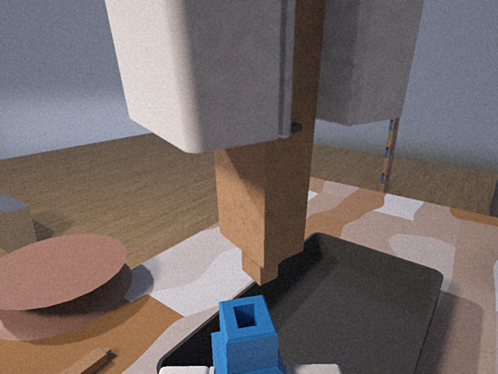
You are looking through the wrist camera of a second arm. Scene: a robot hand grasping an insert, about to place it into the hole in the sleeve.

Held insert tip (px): (259,273)
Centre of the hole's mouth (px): (246,315)
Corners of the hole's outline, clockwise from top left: (232,306), (254,303), (260,324), (238,328)
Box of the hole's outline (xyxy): [232, 303, 260, 328]
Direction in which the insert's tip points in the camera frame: [0.00, 0.93, 0.37]
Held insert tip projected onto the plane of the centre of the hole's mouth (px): (259,331)

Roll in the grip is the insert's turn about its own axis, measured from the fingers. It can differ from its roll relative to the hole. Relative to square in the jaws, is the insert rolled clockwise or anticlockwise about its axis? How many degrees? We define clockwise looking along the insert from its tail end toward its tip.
Anticlockwise, 2.1°

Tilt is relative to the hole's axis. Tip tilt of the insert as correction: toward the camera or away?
As correction, the tip should be tilted 1.9° toward the camera.

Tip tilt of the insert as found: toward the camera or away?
As found, the tip is tilted 1.9° away from the camera.

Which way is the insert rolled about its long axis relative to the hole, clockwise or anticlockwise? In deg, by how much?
Anticlockwise, 23.4°

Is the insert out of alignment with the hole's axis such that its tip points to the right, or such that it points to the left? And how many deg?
Left, 0.4°

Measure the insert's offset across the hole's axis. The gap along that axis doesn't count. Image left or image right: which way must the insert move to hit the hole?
Image left

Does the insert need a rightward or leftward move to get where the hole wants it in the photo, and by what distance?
Leftward, 2.0 mm

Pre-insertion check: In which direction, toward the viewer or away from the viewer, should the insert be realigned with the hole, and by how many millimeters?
Away from the viewer, 3.4 mm

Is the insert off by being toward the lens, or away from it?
Toward the lens, 3.4 mm.
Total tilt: 1.9°
